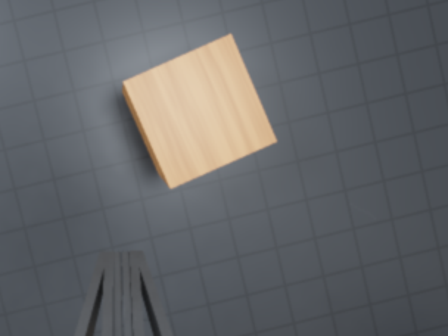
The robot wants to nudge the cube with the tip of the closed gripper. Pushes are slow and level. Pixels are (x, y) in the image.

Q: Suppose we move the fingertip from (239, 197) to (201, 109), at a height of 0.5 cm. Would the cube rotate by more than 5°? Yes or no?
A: Yes
